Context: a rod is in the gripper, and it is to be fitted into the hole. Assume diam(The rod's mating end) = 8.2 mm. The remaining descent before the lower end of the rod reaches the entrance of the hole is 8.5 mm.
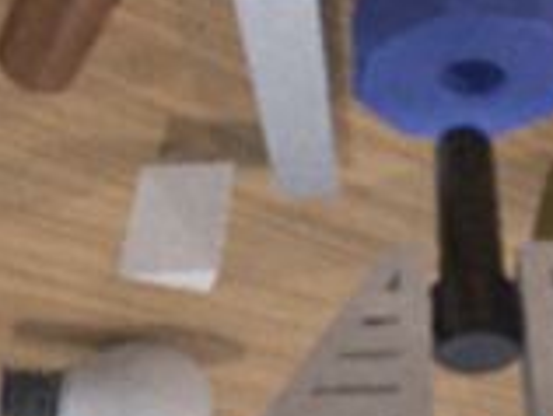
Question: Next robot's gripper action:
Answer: Tilt the rod's tail end 11° away from the camera, pivoting on its leading end. Move the rod 1.5 mm right and 1.5 mm away from the camera. Then slide it straight in.
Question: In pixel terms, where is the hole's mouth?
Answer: [470, 81]
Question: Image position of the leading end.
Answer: [462, 132]
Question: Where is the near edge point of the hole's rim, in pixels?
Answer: [469, 62]
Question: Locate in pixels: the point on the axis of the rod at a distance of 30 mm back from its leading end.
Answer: [475, 327]
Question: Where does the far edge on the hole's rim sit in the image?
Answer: [471, 99]
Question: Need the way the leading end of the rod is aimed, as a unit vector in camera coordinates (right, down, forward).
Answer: [-0.01, -0.85, 0.53]
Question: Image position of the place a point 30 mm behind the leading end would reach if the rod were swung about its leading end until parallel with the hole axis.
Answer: [473, 347]
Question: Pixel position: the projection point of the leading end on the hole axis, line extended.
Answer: [473, 136]
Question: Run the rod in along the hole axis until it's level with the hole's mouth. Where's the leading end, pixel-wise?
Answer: [459, 76]
